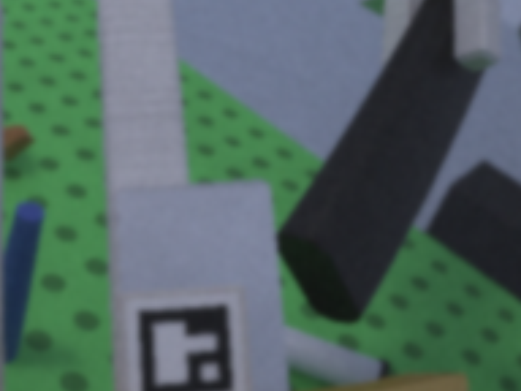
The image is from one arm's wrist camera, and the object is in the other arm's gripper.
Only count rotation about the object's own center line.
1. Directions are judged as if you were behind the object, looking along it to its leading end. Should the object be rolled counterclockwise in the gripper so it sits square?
No
